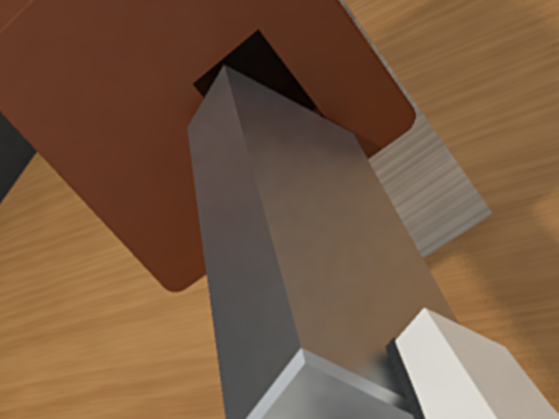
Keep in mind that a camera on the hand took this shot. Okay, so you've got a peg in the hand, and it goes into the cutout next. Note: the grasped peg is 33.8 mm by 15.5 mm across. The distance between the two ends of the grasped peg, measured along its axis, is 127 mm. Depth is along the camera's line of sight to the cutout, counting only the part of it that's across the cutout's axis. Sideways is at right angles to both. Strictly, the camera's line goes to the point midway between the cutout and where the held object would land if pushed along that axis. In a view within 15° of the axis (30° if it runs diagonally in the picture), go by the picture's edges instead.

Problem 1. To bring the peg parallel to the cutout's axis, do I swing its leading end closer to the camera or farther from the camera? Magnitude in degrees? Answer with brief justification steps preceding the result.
If it were straight, the peg would be seen about 22° from end-on
It's seen about 19° from end-on
Its tail end leans 22 - 19 = 3° closer to the camera, so its leading end points farther from the camera
Answer: 3° closer
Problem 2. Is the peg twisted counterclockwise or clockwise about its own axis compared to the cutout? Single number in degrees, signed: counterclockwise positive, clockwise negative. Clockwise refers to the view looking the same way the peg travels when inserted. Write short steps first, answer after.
Across its leading end, its midline runs from (252, 154) to (286, 102)
Matched to the cutout, that would run from (244, 148) to (294, 109)
So it's rolled about 22° counterclockwise
Answer: 22
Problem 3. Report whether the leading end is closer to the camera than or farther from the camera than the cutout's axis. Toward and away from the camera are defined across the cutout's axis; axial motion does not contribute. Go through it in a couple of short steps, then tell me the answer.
Leading end at (269, 129), cutout at (271, 116)
Gap along the axis ≈ 3.7 mm
Pushed straight in, it lands at (267, 123)
Its miss has a component of 4.7 px farther from the camera
Scale that way ≈ 4.09 px/mm
Offset = 4.7 / 4.09 = 1.1 mm
Answer: farther
